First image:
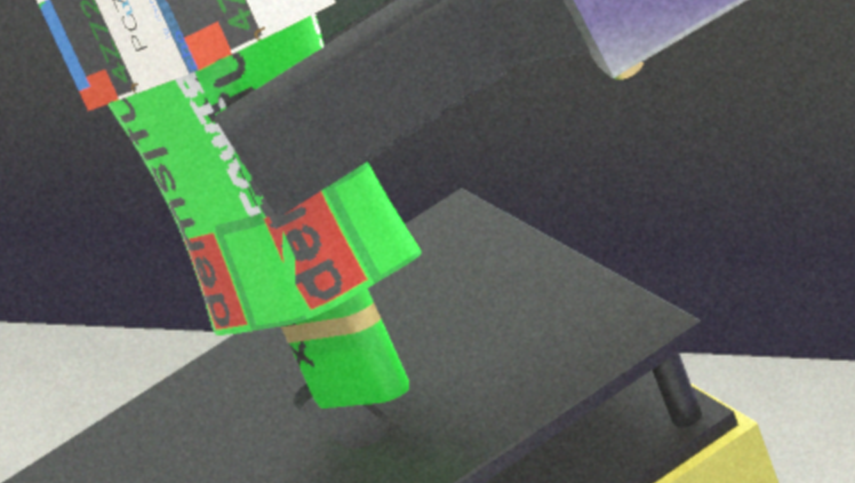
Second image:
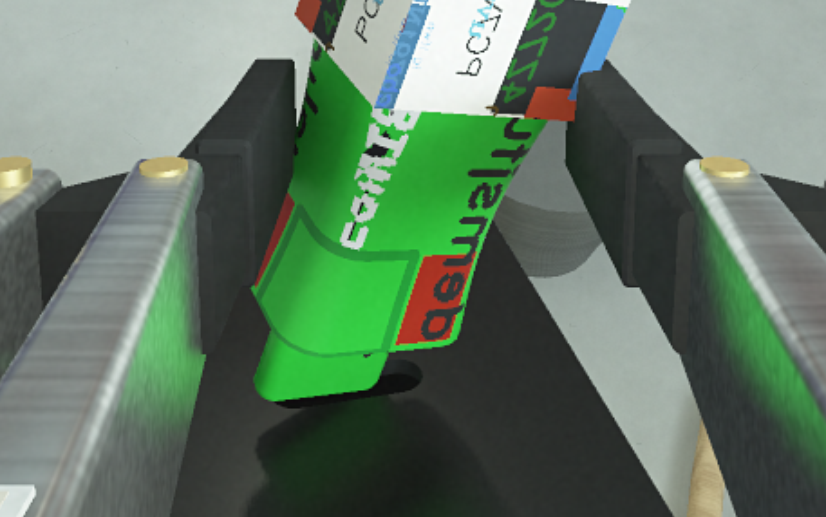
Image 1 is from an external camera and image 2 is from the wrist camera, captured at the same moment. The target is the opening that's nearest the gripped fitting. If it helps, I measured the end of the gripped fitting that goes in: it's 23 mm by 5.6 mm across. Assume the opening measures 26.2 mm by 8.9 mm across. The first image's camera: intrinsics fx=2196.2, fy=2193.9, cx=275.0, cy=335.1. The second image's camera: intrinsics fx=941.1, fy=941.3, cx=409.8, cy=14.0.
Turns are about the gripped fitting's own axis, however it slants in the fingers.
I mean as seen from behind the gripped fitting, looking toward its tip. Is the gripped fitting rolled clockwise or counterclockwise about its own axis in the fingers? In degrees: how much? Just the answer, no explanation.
29 deg counterclockwise
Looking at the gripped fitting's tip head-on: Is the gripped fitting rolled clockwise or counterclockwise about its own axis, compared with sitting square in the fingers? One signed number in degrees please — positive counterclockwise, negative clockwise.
-29
